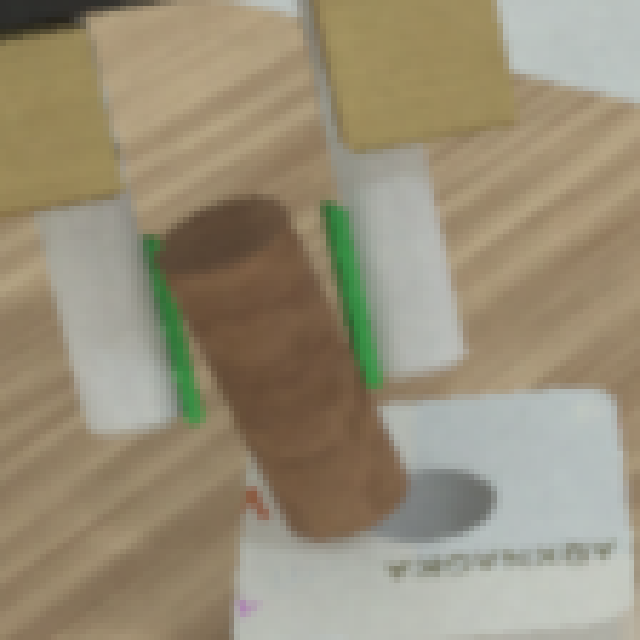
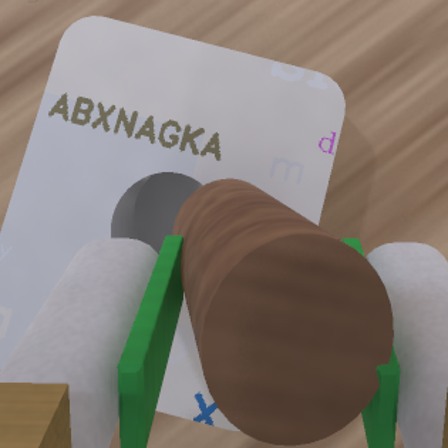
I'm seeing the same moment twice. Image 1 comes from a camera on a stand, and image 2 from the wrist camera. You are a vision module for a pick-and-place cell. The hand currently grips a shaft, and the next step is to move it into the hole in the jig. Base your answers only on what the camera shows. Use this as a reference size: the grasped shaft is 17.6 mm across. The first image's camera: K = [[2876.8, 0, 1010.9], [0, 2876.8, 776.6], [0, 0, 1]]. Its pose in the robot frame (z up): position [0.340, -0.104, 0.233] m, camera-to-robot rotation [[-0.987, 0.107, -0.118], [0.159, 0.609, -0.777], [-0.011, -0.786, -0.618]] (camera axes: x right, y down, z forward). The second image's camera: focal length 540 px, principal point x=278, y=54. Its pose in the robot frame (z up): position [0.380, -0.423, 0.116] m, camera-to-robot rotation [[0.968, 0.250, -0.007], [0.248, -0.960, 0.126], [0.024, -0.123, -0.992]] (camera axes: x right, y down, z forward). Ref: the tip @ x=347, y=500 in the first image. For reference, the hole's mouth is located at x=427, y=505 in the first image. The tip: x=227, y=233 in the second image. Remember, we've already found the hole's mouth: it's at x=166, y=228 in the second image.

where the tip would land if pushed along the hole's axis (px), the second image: x=228, y=229
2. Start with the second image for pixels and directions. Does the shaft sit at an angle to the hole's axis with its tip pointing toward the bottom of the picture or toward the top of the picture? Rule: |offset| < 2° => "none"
none
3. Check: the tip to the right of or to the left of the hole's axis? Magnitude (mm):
right, 10.5 mm
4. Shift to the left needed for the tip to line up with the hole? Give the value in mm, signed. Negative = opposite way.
10.5
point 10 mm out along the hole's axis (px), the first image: x=417, y=442
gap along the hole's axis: 3.5 mm
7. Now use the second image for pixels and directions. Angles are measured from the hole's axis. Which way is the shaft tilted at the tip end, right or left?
Left
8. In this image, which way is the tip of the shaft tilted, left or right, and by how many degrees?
Left, 13 degrees
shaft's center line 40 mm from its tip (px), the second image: x=294, y=326
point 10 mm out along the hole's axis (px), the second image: x=154, y=241
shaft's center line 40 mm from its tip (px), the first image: x=228, y=251
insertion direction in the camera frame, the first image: [0.01, 0.79, 0.62]
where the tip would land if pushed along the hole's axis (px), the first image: x=351, y=521
